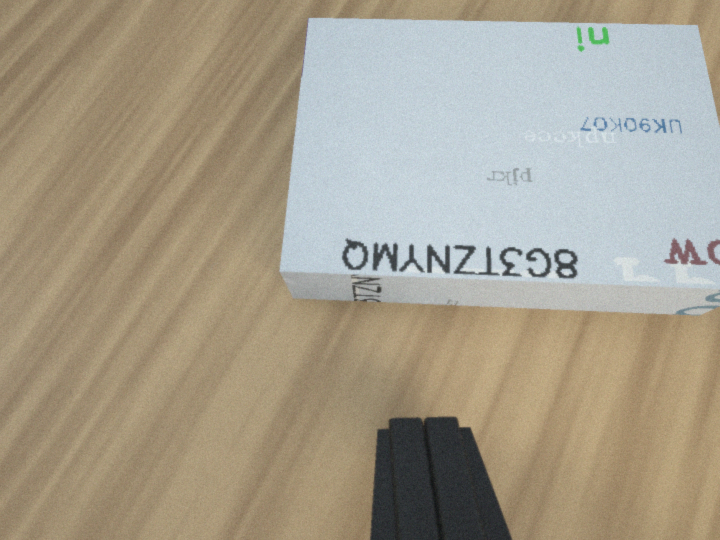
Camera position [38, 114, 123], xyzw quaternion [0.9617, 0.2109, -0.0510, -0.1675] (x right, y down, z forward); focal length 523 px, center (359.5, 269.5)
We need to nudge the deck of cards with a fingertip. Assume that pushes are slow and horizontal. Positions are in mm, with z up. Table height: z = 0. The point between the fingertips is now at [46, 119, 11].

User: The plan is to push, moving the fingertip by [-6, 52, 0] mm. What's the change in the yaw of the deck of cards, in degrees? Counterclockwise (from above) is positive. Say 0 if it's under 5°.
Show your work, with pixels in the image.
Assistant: The push goes from [422, 452] to [482, 227].
In the image, it goes mostly up.
The center of mass is at [496, 161].
The push's line passes through the center of mass.
Pushing up, through the center of mass, slides it with almost no turn.
Answer: 0
